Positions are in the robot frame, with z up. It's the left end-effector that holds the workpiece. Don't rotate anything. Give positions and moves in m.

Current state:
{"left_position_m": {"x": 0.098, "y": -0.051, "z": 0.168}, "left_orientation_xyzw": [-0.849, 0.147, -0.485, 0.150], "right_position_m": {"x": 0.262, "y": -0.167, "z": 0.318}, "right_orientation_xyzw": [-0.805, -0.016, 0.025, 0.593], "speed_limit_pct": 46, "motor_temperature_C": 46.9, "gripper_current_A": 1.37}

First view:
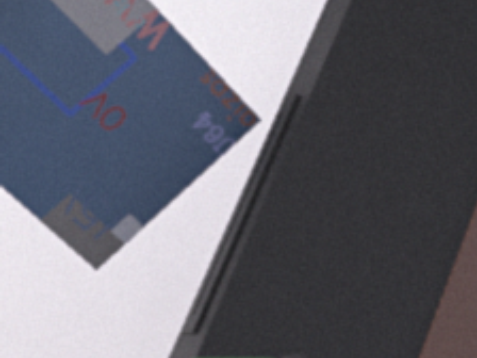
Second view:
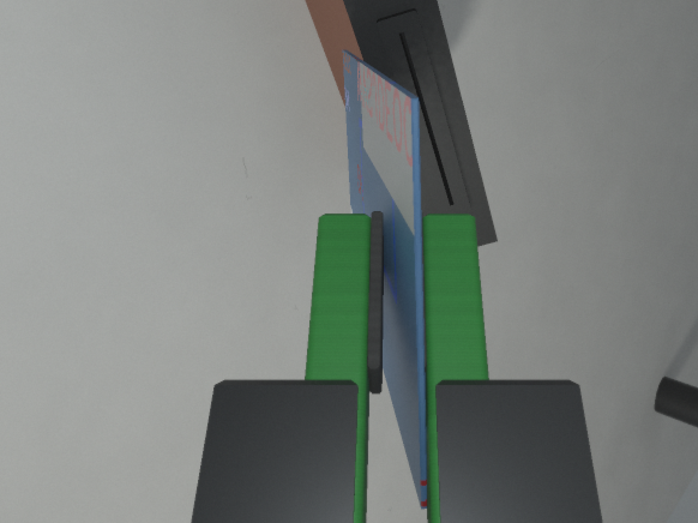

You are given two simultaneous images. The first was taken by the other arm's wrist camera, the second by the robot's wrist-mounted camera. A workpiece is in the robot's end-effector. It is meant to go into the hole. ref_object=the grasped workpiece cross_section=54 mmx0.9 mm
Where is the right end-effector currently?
{"x": 0.262, "y": -0.167, "z": 0.318}
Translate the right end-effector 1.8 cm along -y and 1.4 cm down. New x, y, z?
{"x": 0.262, "y": -0.185, "z": 0.304}
